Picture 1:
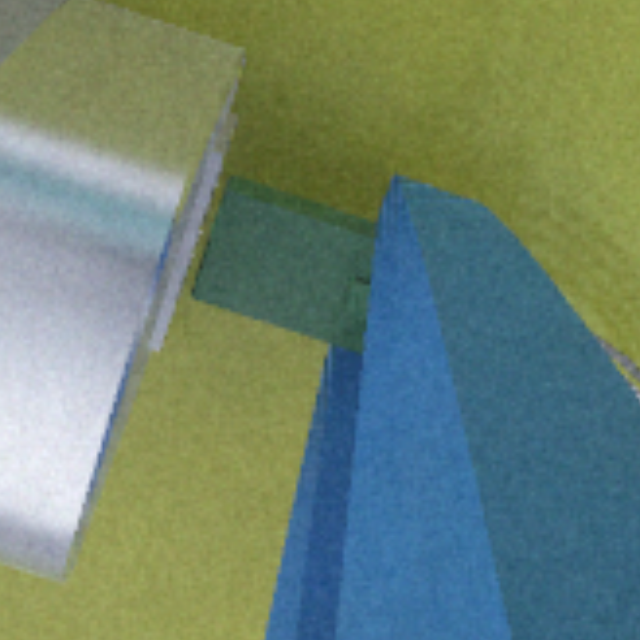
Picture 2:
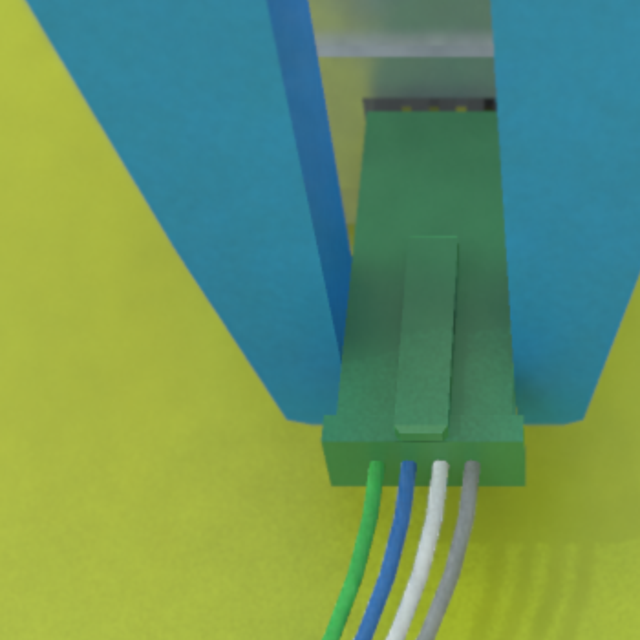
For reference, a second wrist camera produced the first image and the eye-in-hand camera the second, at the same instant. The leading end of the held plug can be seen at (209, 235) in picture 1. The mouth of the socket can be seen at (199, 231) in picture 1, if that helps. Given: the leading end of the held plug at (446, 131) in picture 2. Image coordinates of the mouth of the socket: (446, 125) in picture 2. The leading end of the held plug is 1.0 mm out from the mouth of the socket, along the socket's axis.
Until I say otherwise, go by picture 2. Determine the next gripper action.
It's lined up and straight, so slide it straight in.
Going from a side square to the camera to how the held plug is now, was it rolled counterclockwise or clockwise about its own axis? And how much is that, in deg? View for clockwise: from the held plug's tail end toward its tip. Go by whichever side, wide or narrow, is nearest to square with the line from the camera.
counterclockwise, 7°
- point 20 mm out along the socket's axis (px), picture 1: (406, 299)
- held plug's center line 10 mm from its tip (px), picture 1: (313, 269)
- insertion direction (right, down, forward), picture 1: [-0.94, -0.31, -0.11]
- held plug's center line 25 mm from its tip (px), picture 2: (428, 409)
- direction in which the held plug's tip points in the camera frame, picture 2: [0.00, -0.84, 0.55]
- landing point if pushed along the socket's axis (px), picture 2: (446, 122)
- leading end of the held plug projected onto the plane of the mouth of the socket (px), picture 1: (199, 232)
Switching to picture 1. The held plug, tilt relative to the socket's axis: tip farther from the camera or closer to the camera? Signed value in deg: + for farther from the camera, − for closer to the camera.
0
